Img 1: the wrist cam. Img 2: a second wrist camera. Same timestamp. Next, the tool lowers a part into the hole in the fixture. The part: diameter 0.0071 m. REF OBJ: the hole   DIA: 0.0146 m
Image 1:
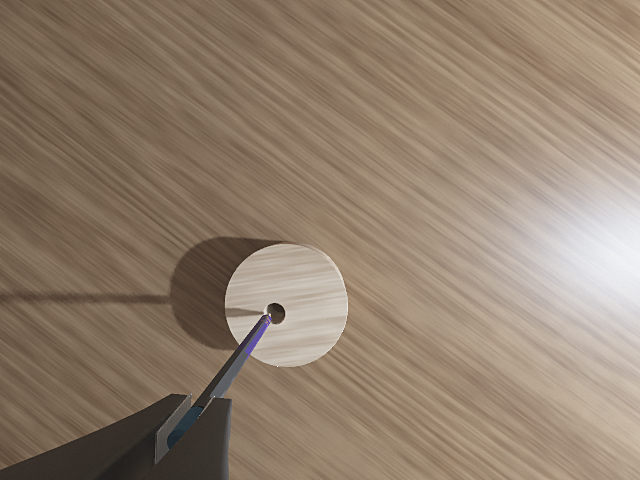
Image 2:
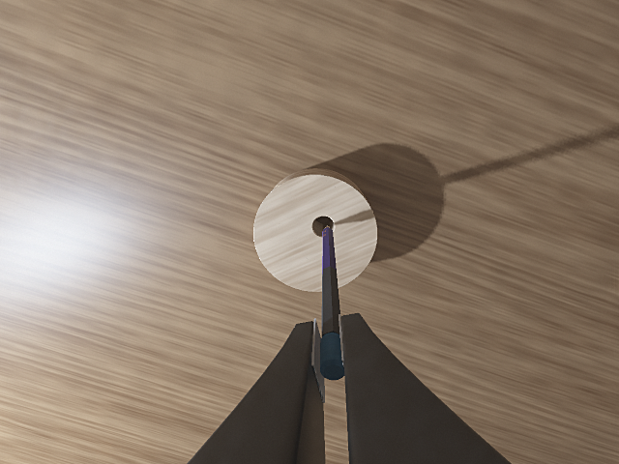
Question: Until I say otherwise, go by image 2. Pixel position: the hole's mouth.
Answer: [323, 226]
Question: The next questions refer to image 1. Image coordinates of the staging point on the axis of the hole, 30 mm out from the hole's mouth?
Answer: [265, 327]
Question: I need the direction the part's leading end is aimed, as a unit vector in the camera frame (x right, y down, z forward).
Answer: [0.04, -0.03, 1.00]
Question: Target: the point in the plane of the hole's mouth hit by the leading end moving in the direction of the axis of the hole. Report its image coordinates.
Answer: [270, 313]
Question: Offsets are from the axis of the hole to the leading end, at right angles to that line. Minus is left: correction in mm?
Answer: 2.6 mm
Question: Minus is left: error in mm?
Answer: -2.6 mm
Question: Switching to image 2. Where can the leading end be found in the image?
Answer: [327, 225]
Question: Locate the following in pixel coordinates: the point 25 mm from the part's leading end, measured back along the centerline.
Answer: [327, 238]
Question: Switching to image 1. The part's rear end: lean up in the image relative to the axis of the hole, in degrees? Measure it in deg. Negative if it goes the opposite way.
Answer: 0
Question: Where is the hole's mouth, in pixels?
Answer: [274, 313]
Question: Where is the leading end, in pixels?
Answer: [270, 313]
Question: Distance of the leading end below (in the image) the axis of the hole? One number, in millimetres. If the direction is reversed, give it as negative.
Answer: -0.2
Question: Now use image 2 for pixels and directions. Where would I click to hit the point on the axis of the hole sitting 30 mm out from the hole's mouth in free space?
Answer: [323, 242]
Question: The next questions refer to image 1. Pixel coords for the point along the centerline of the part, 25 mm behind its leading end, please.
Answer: [262, 324]
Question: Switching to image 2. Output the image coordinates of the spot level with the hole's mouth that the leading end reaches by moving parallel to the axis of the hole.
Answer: [327, 225]
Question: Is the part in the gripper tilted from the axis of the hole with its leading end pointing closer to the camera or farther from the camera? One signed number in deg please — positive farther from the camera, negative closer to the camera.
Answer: 0
